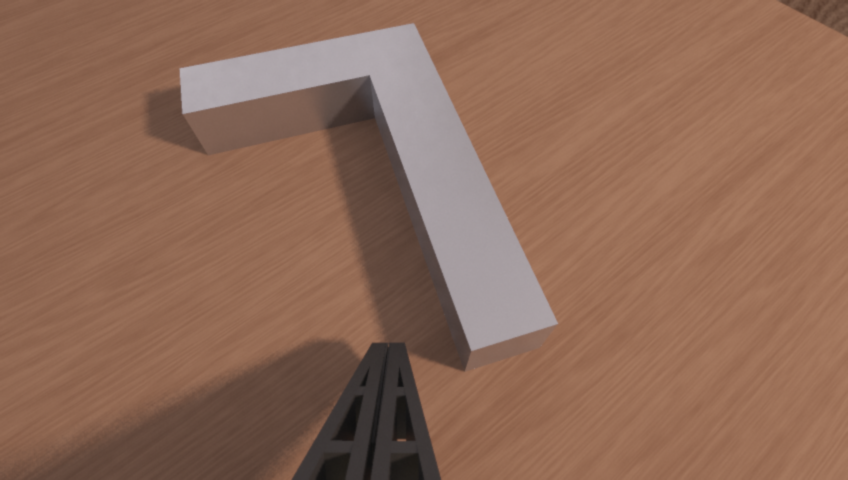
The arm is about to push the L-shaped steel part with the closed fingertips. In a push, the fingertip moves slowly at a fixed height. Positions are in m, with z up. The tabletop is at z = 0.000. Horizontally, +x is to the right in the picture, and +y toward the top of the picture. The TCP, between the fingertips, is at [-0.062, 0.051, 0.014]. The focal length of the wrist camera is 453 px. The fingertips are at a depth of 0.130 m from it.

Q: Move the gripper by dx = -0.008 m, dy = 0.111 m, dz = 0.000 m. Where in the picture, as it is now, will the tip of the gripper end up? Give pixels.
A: [379, 87]

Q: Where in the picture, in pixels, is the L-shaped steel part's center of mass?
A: [380, 143]

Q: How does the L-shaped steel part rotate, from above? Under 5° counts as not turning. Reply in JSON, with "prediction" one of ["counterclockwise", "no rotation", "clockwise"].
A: {"prediction": "no rotation"}
